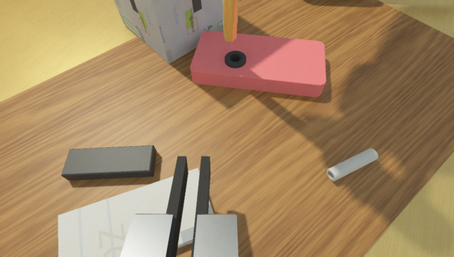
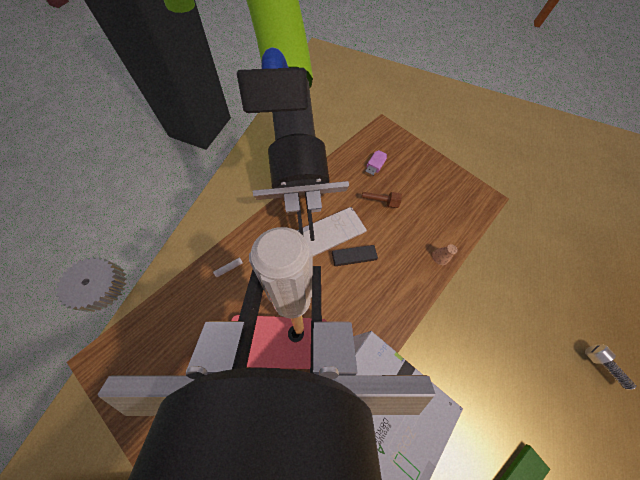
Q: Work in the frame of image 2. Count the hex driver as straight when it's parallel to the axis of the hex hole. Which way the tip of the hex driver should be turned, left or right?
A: It should be turned to the left.

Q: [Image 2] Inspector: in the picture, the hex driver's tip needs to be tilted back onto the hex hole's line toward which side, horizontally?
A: Left

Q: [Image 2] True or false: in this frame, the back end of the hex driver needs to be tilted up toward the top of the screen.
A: False

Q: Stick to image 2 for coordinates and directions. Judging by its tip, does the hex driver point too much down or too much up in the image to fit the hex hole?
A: down

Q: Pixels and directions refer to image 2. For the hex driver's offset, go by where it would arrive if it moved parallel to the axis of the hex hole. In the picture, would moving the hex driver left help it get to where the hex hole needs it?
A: Yes

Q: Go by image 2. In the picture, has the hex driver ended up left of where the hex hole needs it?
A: No

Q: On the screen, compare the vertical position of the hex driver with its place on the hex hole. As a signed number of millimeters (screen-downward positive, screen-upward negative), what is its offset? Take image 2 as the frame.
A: -2.5 mm
